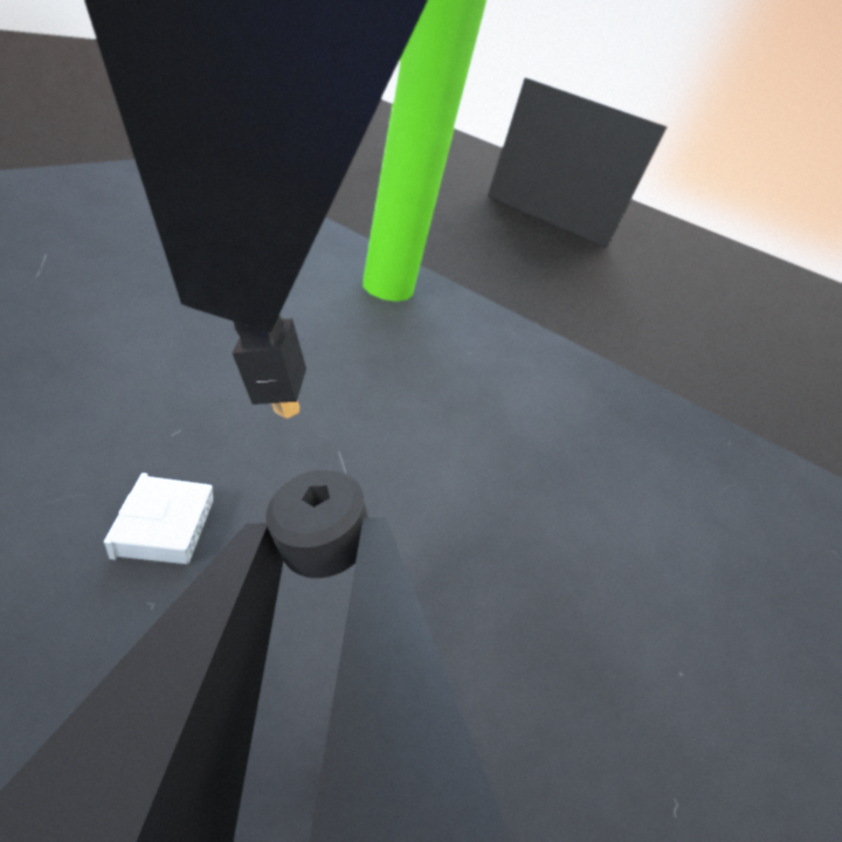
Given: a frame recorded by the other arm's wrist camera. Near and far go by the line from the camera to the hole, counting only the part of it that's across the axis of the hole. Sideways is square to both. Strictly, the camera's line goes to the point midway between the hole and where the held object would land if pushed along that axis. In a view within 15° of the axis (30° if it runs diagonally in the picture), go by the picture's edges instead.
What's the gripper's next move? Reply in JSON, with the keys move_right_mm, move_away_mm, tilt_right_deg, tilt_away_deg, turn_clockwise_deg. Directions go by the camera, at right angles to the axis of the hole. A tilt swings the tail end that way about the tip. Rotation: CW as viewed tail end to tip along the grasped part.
{"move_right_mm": -0.1, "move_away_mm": -14.5, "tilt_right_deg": 0, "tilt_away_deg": 0, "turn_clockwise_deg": 0}

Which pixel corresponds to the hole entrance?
x=316, y=495

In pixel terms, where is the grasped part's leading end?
x=288, y=411

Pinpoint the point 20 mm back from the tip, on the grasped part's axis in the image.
x=267, y=347

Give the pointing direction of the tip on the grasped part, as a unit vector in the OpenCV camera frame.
[0.07, 0.75, 0.66]

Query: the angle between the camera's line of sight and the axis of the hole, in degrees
42.7°

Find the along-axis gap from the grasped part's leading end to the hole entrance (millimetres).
18.9 mm

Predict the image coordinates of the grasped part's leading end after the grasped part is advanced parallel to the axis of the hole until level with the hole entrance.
x=305, y=460
